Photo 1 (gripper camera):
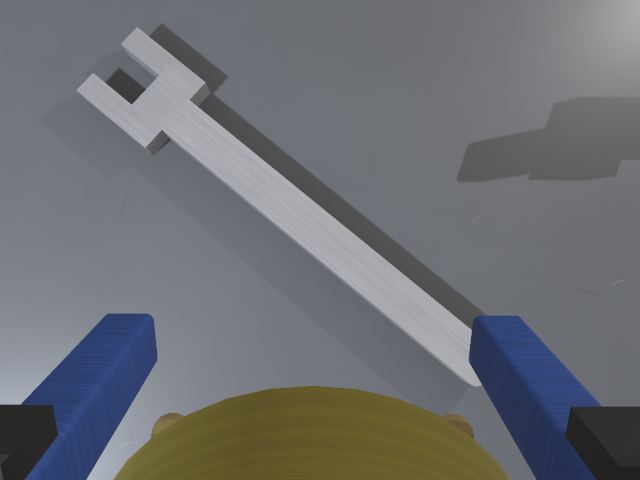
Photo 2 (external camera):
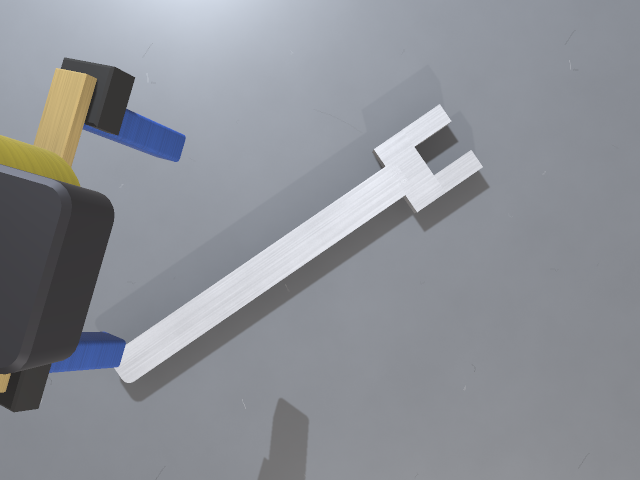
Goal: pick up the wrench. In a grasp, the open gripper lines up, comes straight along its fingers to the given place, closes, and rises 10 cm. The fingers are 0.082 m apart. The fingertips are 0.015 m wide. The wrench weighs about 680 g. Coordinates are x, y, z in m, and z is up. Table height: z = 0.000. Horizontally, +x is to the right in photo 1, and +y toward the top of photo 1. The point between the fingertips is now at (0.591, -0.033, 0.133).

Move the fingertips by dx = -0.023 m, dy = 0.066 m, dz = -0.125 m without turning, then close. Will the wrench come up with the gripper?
No.

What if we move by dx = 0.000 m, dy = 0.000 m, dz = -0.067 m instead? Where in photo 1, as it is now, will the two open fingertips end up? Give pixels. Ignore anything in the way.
(211, 326) and (415, 327)

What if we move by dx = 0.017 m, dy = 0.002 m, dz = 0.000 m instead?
(223, 330) and (534, 332)

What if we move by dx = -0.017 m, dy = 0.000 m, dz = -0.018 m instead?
(119, 333) and (393, 334)

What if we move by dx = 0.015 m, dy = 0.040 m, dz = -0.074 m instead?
(253, 231) and (444, 233)

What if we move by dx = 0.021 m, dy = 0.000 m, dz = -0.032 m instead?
(251, 331) and (500, 332)
